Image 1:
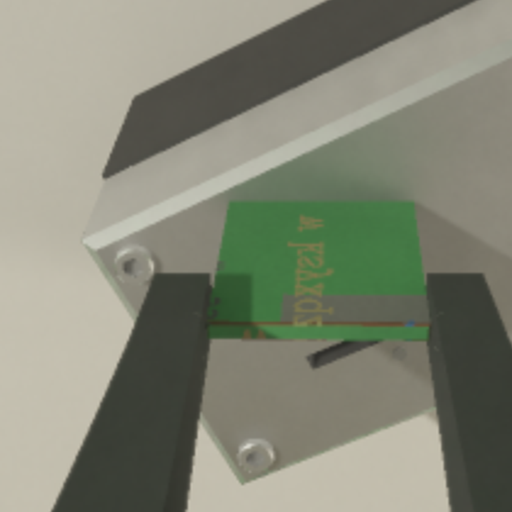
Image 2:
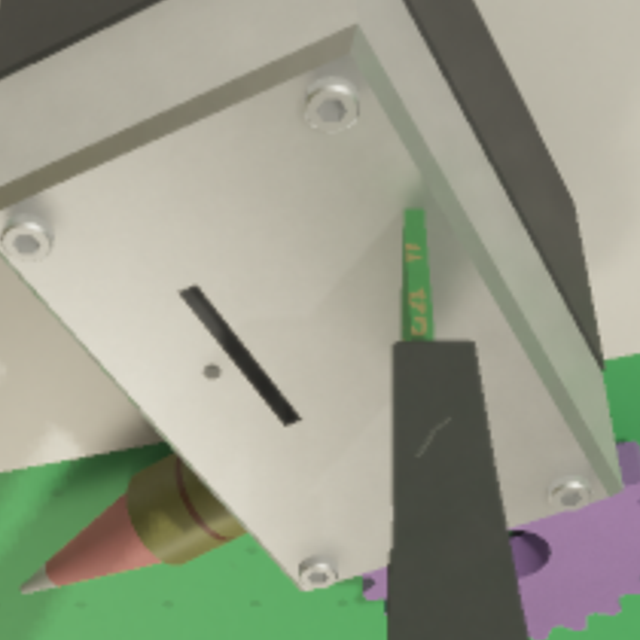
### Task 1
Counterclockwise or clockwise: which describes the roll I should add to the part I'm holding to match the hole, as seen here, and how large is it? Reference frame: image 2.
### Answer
Counterclockwise, 26°.

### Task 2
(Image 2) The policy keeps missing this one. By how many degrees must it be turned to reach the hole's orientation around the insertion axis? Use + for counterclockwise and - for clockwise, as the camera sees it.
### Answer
26°

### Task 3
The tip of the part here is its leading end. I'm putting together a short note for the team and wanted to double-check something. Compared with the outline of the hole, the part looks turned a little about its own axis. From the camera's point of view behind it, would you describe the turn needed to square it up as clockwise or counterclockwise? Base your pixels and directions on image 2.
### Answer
Counterclockwise

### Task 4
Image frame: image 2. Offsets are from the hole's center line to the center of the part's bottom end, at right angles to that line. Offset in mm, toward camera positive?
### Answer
9.5 mm

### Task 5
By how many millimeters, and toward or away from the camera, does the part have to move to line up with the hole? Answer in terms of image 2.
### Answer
9.5 mm away from the camera.

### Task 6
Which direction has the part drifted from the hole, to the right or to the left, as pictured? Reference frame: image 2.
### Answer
It has drifted to the right.

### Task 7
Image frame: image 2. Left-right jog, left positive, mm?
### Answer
18.6 mm
